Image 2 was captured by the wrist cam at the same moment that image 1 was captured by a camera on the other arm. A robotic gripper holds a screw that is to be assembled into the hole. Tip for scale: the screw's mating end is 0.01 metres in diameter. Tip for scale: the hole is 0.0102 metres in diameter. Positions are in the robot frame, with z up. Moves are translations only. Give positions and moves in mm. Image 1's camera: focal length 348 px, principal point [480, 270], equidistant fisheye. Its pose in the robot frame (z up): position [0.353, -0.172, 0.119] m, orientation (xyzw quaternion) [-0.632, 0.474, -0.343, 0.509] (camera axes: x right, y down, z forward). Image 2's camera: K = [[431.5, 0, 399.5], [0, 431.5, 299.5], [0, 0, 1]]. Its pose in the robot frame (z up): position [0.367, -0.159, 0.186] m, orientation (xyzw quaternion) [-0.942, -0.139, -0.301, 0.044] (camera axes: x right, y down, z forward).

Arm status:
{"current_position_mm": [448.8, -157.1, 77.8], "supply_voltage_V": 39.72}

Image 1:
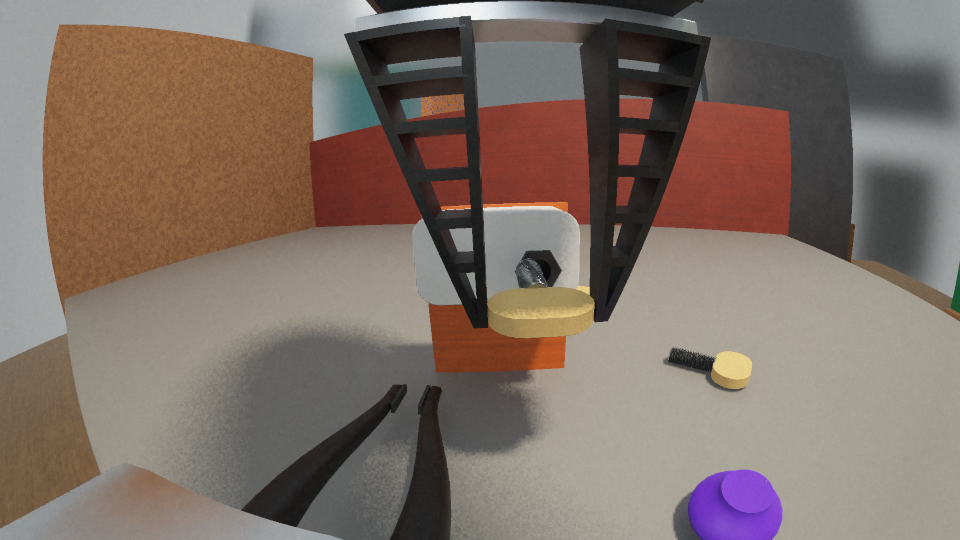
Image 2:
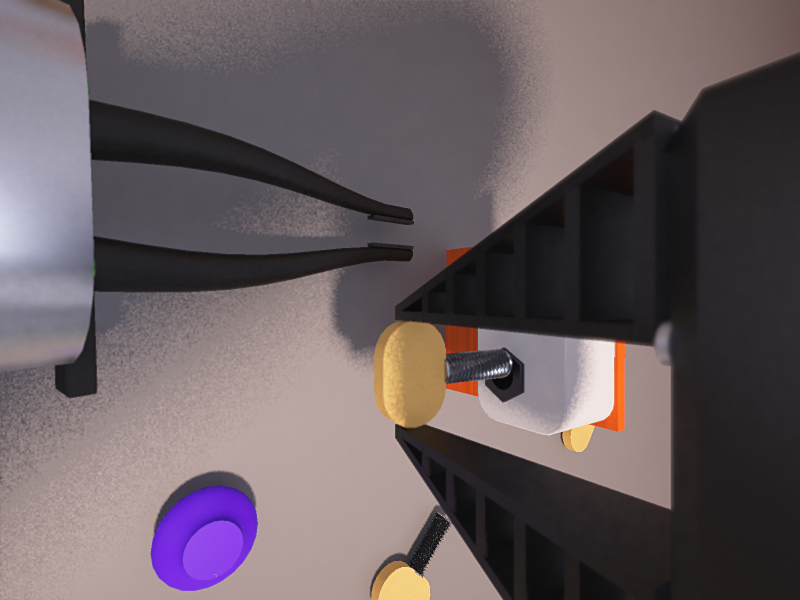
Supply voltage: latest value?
39.72 V
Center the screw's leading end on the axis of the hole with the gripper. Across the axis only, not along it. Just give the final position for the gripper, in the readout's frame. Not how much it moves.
[450.1, -161.5, 76.6]
